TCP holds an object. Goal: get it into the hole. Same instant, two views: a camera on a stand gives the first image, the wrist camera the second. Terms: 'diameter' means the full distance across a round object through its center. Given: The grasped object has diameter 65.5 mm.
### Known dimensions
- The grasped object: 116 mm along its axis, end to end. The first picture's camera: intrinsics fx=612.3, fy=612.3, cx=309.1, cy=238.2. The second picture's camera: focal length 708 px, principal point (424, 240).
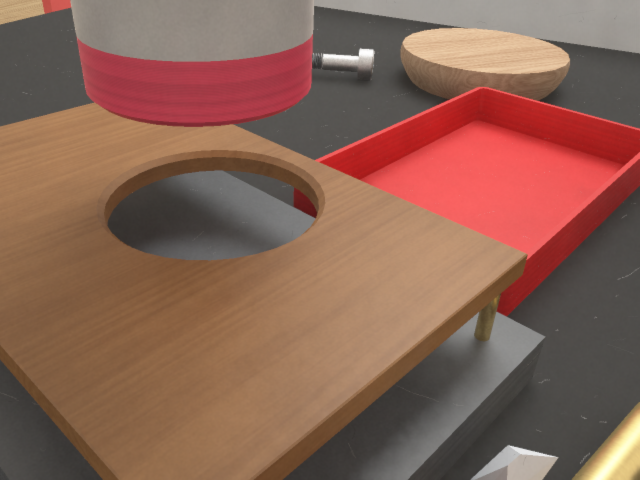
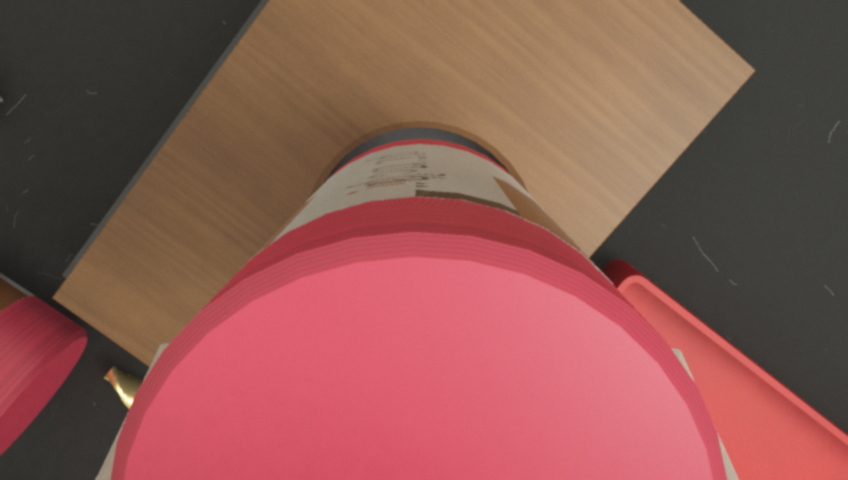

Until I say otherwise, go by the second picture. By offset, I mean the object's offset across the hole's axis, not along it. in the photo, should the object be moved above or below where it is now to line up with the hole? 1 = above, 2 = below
2
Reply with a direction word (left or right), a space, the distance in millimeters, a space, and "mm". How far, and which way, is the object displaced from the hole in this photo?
right 0.7 mm
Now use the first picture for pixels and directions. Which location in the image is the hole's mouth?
(213, 196)
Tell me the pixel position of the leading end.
(201, 87)
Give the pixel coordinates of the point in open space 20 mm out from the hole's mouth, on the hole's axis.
(210, 140)
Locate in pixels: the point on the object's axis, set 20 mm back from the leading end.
(197, 17)
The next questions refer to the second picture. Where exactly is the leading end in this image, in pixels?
(421, 263)
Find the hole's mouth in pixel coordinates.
(419, 239)
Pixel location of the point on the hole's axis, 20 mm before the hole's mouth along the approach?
(419, 255)
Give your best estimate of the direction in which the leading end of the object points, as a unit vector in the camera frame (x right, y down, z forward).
[0.00, -0.22, 0.98]
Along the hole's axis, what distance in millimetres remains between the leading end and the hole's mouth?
36.6 mm
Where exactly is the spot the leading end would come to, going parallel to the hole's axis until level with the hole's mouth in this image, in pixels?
(422, 234)
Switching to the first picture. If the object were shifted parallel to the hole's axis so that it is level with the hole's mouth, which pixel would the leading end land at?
(208, 195)
